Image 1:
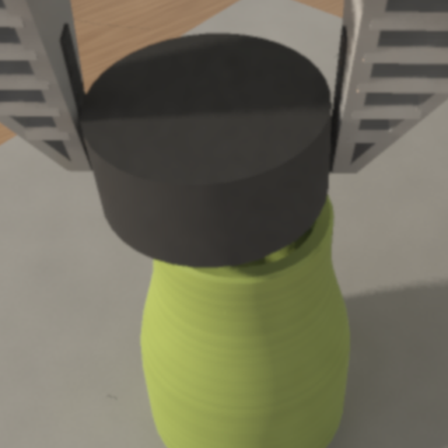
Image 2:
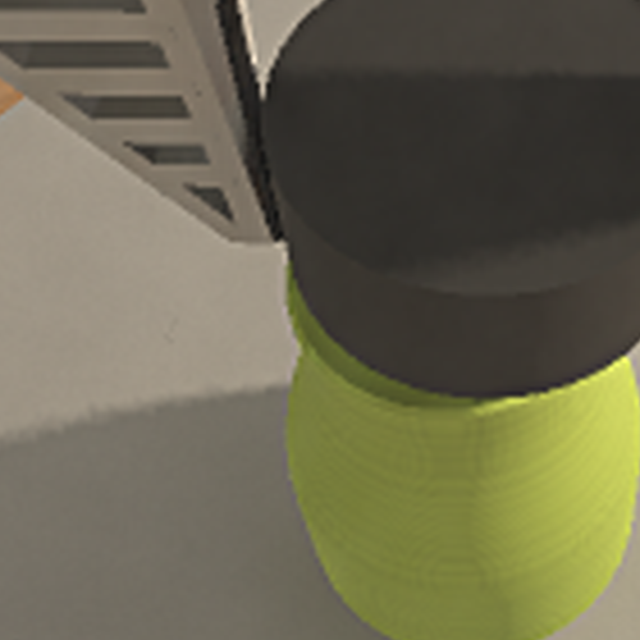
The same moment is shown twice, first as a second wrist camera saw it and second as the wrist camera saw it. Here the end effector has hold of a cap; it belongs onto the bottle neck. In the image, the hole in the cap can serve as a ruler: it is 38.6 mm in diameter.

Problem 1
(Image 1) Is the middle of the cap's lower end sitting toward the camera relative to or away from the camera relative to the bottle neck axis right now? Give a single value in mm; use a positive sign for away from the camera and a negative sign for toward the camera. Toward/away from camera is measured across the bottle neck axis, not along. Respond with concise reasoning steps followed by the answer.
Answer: Image 1: bottom at (215, 183), bottle neck at (240, 210)
Image 2: bottom at (489, 224), bottle neck at (449, 269)
Let g be the gap along the axis, d the offset away from image 1's camera, and s the offset to the right in image 1
s ≈ -4.8 mm
In image 1 it looks 5.4 mm out along the axis: 0.72 g + 0.69 d + 0.02 s = 5.4
In image 2 it looks 4.4 mm out along the axis: 0.54 g - 0.84 d + 0.06 s = 4.4
Solving: g = 8.0 mm, d = -0.4 mm
=> -0.4
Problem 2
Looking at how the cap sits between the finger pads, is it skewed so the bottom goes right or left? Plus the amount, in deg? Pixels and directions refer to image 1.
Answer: Right, 3°
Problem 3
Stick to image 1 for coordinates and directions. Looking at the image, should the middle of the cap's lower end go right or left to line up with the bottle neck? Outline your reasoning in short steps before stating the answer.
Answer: Bottom at (215, 183), bottle neck at (240, 210)
Gap along the axis ≈ 7.9 mm
Pushed straight on, it lands at (217, 213)
Its miss has a component of 24.0 px left
Scale that way ≈ 5.03 px/mm
Offset = 24.0 / 5.03 = 4.8 mm
=> Right
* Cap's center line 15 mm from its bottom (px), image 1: (208, 121)
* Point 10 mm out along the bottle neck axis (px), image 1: (239, 172)
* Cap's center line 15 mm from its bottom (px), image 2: (489, 136)
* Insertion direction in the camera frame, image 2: [-0.02, 0.52, 0.85]
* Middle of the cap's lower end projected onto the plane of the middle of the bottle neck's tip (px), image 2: (491, 264)
